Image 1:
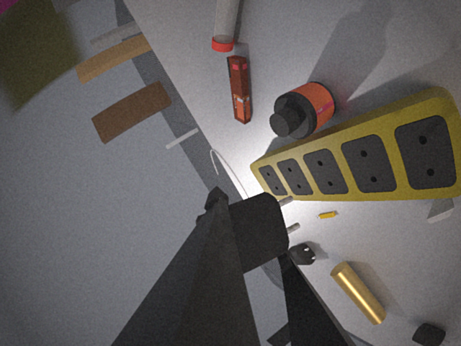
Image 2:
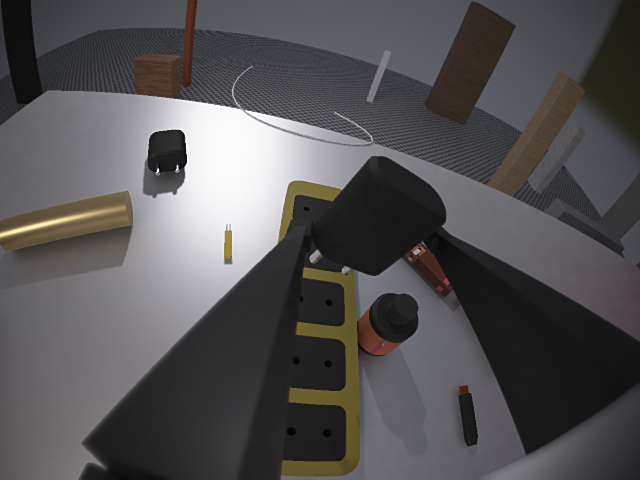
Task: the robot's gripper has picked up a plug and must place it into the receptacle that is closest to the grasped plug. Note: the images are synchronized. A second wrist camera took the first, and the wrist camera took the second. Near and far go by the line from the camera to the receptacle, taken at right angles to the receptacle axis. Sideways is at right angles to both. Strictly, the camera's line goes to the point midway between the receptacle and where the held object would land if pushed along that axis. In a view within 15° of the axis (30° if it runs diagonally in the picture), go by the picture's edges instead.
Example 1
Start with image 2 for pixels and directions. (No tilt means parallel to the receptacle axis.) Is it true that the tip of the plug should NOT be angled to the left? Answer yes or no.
yes
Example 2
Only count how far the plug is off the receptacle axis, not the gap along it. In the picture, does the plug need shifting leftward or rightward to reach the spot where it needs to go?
It needs shifting rightward.
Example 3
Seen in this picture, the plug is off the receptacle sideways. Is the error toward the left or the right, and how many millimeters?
Toward the left, 1 mm
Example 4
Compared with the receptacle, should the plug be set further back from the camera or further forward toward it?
Further back
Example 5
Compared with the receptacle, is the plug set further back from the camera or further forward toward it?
Further forward
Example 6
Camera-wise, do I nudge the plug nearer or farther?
farther
